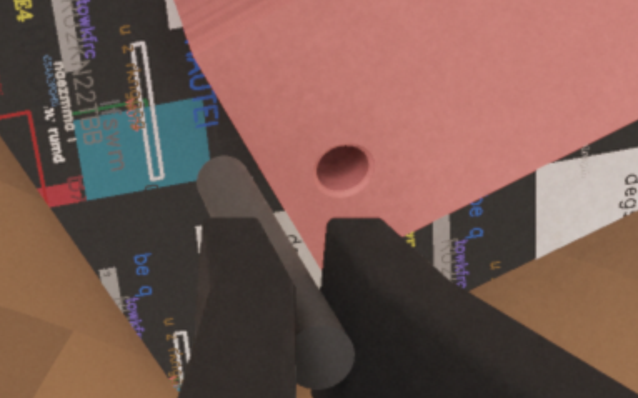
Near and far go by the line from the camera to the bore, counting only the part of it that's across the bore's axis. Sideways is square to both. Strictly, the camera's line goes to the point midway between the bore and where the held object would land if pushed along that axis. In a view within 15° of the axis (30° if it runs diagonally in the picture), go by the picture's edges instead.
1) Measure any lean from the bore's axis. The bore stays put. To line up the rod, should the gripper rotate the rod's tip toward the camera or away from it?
Rotate the tip 11.0° toward the camera.

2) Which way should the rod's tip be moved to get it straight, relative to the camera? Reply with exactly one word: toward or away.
toward

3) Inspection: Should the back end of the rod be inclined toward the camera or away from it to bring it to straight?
The back end should be inclined 11.0° away from the camera.

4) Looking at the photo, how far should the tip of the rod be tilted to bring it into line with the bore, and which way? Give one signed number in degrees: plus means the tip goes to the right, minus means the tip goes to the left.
4.1°

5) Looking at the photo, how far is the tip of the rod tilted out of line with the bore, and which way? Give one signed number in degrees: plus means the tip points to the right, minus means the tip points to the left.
-4.1°

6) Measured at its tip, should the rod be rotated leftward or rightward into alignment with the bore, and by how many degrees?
Rightward, 4.1°

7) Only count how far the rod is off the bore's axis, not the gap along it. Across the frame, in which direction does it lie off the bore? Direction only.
left

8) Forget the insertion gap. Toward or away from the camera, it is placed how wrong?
Too much toward the camera

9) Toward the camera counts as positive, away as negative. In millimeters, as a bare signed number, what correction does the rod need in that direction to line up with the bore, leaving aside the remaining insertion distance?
-9.4
